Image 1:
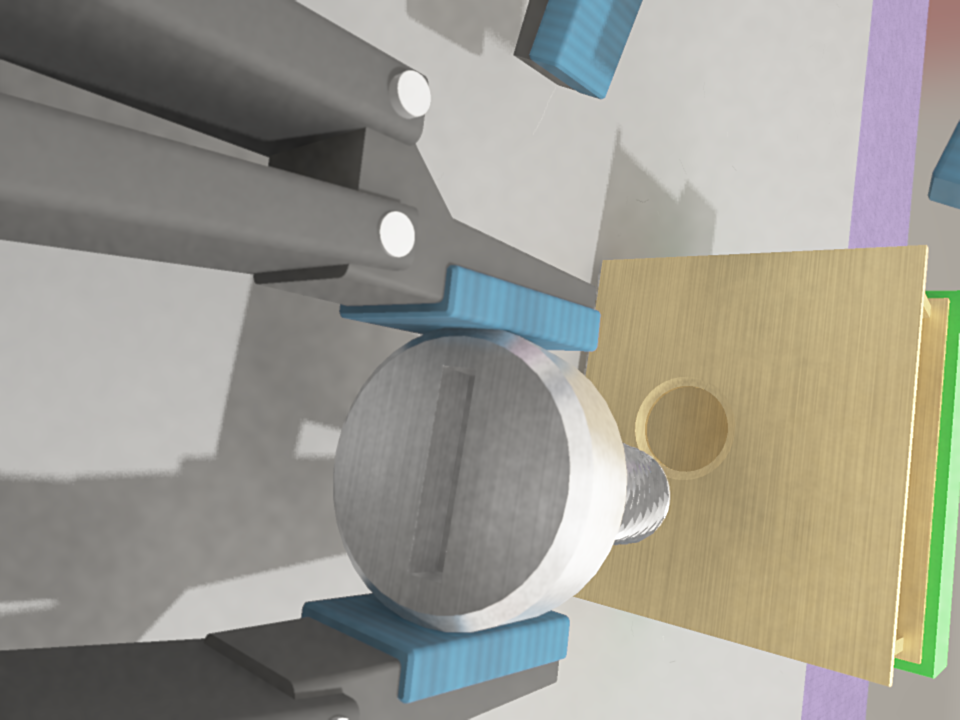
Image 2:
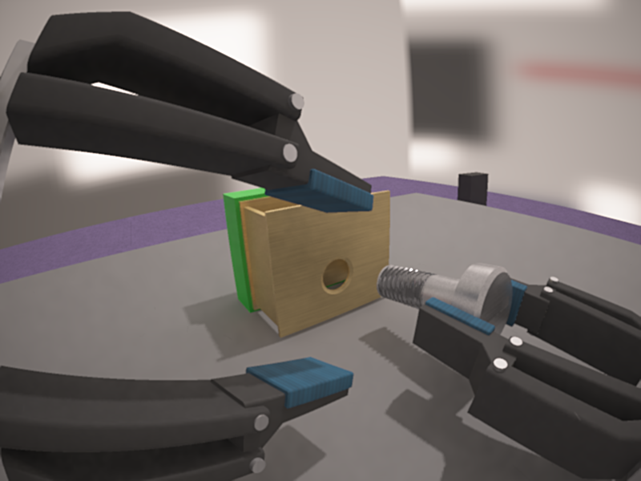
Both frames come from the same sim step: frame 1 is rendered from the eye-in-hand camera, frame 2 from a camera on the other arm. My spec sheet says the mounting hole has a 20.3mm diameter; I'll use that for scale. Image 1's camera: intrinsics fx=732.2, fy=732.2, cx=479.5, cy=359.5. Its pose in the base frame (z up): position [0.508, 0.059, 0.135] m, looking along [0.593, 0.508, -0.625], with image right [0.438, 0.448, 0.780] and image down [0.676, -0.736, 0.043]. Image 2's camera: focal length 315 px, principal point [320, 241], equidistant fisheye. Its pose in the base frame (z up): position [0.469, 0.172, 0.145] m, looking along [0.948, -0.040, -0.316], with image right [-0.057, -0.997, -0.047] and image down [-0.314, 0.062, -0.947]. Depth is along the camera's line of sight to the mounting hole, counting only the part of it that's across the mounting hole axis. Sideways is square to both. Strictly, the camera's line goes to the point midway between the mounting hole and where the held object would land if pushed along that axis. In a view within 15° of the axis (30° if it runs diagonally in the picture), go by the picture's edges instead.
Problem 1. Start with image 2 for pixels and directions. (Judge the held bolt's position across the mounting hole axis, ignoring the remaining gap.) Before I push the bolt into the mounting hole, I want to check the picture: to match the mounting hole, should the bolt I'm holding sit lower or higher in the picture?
lower

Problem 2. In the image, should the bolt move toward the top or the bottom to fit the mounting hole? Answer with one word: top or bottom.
bottom

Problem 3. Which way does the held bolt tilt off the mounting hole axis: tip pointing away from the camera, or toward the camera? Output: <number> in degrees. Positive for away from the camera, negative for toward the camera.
4

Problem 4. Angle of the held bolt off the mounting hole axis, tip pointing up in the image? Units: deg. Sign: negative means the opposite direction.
-7

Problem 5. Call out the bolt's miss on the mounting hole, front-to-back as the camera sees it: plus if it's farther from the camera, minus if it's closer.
+14.0 mm
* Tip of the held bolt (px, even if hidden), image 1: [623, 494]
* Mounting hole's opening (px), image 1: [683, 427]
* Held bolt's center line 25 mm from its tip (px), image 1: [577, 488]
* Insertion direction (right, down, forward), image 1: [0.60, 0.21, 0.77]
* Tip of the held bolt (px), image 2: [387, 281]
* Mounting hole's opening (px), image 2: [337, 275]
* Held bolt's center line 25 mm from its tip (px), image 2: [421, 290]
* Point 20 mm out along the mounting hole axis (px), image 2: [359, 286]
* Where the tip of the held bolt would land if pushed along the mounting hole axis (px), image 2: [359, 268]
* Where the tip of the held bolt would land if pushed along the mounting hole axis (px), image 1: [673, 501]
